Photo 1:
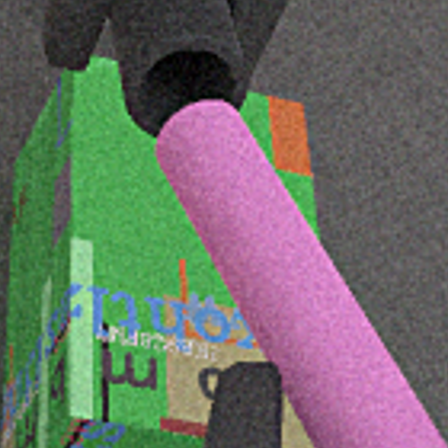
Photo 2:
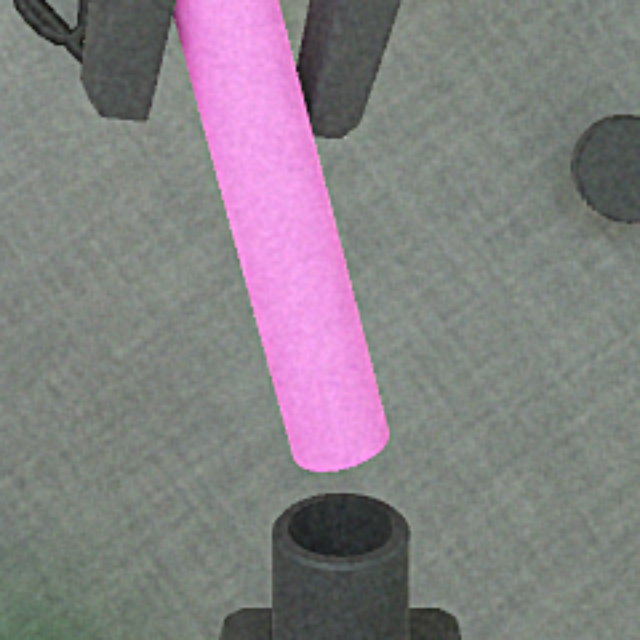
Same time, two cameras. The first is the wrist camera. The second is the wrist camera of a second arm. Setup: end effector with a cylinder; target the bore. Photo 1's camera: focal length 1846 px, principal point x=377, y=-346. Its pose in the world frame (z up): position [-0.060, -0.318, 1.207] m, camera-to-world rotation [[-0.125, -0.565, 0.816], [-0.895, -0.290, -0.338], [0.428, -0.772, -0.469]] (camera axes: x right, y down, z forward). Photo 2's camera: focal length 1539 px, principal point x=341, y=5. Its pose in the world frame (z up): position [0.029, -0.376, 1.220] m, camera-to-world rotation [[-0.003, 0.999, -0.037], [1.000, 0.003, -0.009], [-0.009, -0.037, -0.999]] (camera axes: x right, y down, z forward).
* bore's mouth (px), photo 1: x=187, y=90
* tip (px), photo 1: x=199, y=138
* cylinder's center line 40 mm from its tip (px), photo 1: x=376, y=440
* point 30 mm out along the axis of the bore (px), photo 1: x=233, y=283
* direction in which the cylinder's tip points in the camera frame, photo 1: [-0.44, -0.40, 0.81]
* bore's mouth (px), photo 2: x=340, y=527
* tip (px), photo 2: x=341, y=443
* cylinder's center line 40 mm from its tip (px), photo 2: x=233, y=34
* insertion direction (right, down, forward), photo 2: [0.00, 0.98, 0.22]
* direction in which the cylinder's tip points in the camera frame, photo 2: [0.23, 0.95, 0.22]
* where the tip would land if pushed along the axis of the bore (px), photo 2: x=341, y=527
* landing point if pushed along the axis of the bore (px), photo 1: x=187, y=89
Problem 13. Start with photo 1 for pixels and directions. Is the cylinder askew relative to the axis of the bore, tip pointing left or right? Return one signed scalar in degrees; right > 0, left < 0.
-12
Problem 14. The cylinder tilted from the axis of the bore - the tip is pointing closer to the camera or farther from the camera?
closer
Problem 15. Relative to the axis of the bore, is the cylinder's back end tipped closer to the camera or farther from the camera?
farther
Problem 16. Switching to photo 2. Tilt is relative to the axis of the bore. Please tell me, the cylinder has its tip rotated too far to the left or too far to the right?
Too far to the right.
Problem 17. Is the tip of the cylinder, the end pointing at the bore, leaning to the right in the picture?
Yes
